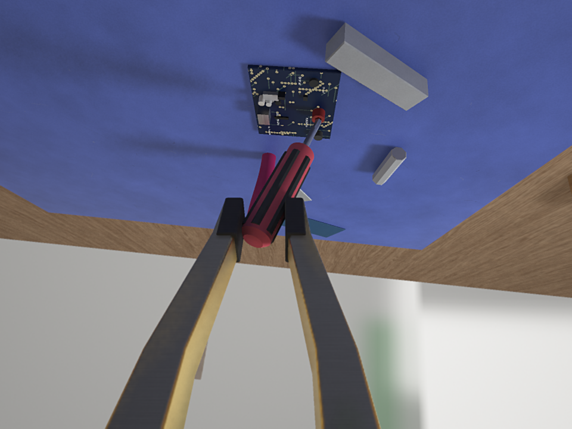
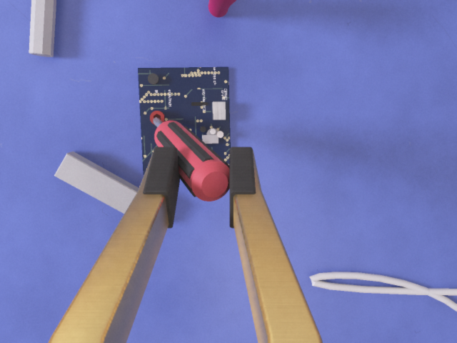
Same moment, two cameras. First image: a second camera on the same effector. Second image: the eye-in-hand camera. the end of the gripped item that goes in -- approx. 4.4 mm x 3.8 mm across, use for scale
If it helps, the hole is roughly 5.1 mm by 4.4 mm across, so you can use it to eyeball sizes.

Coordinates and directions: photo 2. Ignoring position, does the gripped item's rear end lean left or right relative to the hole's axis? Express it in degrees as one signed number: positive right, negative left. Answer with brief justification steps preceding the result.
Tip at (156, 120)
50 mm back along its center line: (178, 145)
If it were straight, that would be at (148, 121)
The difference has a component of 29.5 px right
At about 2.09 px/mm, that's 29.5 / 2.09 = 14.1 mm
Its rear end leans asin(14.1 / 50) = 16° that way, so its tip points left
=> +16

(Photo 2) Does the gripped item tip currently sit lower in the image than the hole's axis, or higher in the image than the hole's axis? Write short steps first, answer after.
Tip at (156, 120), hole at (157, 117)
Gap along the axis ≈ 2.3 mm
Pushed straight in, it lands at (156, 120)
Its miss has a component of 2.6 px down in the image
Scale that way ≈ 1.67 px/mm
Offset = 2.6 / 1.67 = 1.6 mm
=> Lower

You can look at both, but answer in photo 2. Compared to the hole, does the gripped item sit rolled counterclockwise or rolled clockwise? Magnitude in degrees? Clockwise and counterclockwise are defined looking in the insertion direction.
Can't tell exactly from this view: probably between 22° clockwise and 11° counterclockwise. I'd look again from closer, or from another side.

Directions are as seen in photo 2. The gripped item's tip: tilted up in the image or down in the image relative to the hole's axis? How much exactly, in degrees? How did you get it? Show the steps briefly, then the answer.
Tip at (156, 120)
50 mm back along its center line: (178, 145)
If it were straight, that would be at (148, 121)
The difference has a component of 24.0 px down in the image
At about 2.07 px/mm, that's 24.0 / 2.07 = 11.6 mm
Its rear end leans asin(11.6 / 50) = 13° that way, so its tip points up in the image
=> Up, 13°
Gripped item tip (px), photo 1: (318, 121)
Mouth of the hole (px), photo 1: (318, 119)
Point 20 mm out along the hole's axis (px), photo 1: (316, 144)
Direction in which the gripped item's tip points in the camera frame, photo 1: [0.38, -0.75, 0.55]
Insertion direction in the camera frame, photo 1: [0.10, -0.92, 0.37]
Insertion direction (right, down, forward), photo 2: [-0.10, -0.12, 0.99]
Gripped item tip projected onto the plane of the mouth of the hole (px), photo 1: (319, 118)
